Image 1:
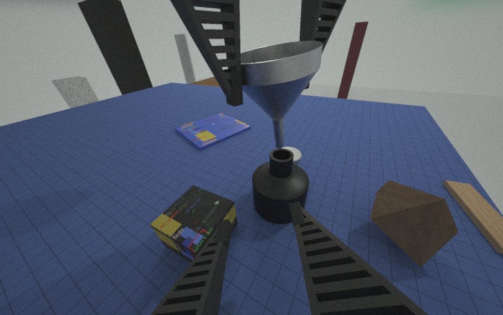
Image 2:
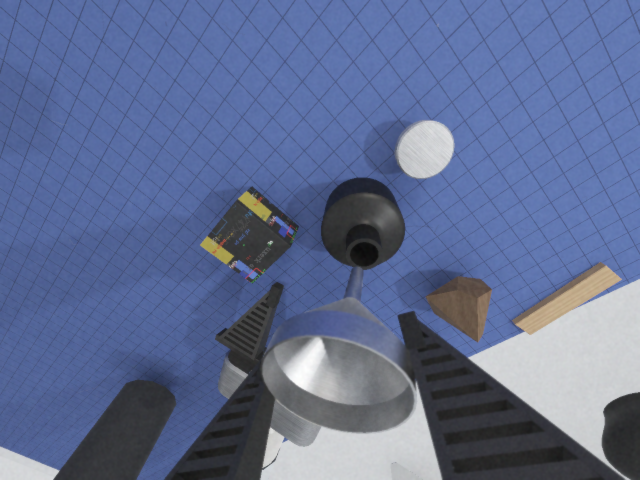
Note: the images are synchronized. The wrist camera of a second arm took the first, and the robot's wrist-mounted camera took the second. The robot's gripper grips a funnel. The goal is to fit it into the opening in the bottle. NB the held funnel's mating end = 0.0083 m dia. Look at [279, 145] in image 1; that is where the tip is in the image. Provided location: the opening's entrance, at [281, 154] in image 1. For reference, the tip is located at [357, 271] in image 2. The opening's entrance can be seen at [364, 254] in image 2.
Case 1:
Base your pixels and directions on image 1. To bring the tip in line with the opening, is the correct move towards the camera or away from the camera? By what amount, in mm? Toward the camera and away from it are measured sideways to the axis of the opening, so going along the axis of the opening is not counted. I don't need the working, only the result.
away, 5.0 mm

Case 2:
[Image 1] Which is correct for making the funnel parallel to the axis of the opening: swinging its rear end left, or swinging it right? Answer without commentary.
right

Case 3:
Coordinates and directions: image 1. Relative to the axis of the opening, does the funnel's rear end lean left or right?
left

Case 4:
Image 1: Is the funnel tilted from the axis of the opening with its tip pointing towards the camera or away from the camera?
away

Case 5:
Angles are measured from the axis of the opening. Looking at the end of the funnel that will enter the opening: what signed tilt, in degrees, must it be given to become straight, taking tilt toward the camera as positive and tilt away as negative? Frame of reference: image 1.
5°
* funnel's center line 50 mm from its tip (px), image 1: [275, 81]
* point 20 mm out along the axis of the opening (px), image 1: [283, 134]
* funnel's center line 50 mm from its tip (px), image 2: [342, 349]
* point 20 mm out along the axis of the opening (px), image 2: [366, 275]
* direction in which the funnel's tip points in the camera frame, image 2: [0.21, -0.50, 0.84]
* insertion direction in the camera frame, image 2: [0.08, -0.48, 0.87]
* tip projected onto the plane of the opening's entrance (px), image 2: [356, 259]
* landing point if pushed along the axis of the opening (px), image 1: [279, 157]

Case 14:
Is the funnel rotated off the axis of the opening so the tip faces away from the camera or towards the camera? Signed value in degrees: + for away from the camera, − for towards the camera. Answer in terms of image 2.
-1

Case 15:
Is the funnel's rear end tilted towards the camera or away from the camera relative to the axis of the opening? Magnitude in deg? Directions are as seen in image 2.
away, 1°

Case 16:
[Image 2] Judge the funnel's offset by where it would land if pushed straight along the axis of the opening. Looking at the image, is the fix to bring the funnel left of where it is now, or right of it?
The fix is to bring it right.

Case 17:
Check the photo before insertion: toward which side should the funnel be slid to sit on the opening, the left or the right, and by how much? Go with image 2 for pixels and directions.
The right, 4.3 mm
